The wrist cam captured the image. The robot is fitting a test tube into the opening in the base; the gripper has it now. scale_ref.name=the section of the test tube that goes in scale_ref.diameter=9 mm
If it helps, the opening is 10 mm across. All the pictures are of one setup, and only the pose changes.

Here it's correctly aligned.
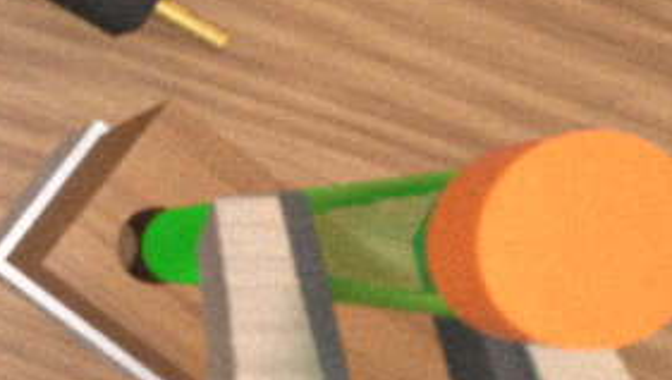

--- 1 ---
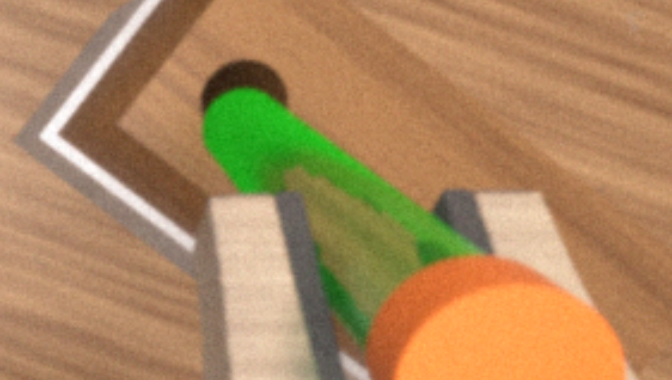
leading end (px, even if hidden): [241, 127]
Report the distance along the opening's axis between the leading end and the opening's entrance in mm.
Hard to tell from nearly end-on: roughly 0 to 16 mm. A look from the side would settle it.

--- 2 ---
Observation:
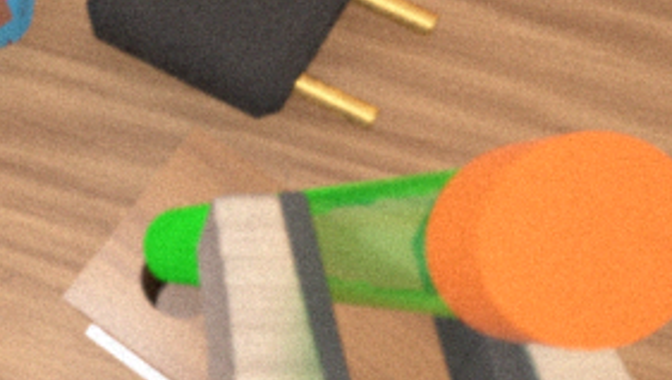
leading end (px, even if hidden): [180, 245]
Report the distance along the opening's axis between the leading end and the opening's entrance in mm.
Hard to tell from nearly end-on: roughly 4 to 22 mm. A look from the side would settle it.

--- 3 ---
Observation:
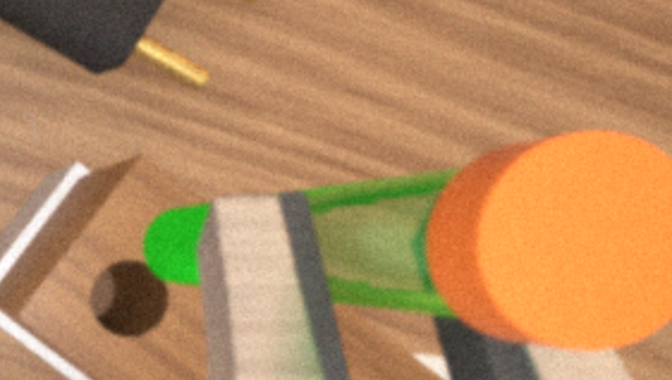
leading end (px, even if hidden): [180, 245]
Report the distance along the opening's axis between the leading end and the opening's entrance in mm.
Hard to tell from nearly end-on: roughly 13 to 32 mm. A look from the side would settle it.

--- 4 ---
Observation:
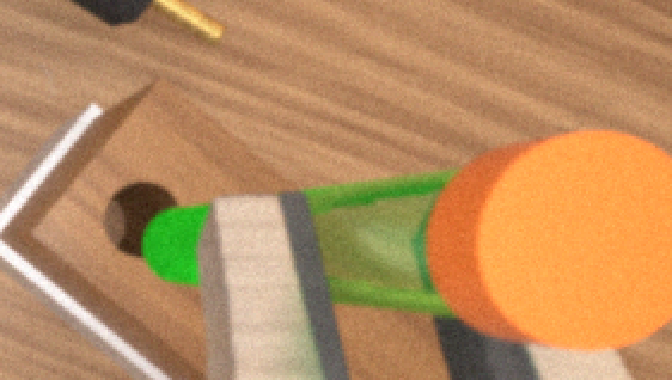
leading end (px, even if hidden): [180, 245]
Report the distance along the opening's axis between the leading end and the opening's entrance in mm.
Hard to tell from nearly end-on: roughly 17 to 36 mm. A look from the side would settle it.

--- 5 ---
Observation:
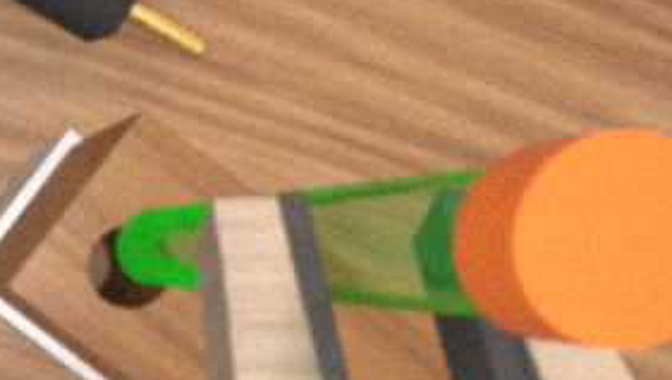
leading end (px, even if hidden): [153, 246]
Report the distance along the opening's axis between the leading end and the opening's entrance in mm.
Hard to tell from nearly end-on: roughly 0 to 17 mm. A look from the side would settle it.

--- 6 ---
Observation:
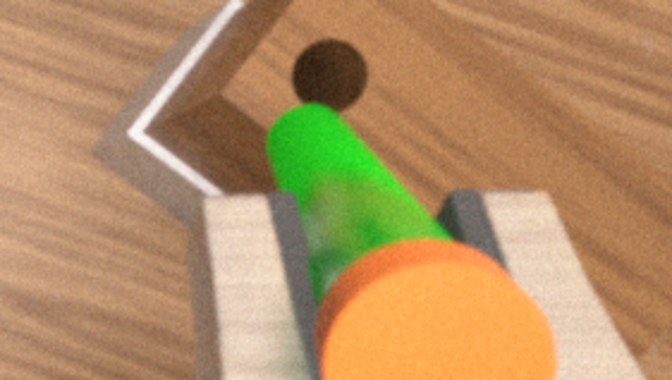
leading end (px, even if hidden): [307, 143]
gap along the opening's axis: 29.2 mm

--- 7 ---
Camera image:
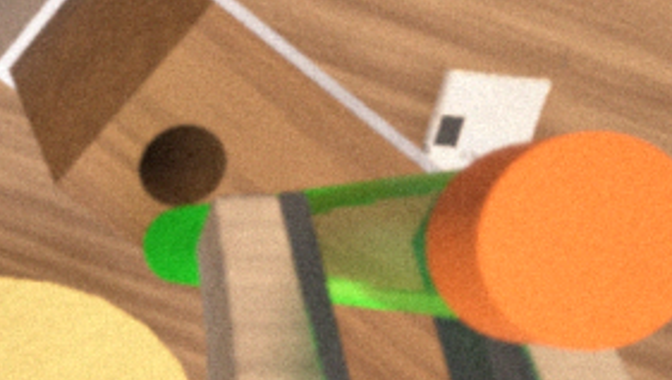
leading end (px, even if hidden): [180, 245]
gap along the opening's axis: 2.2 mm
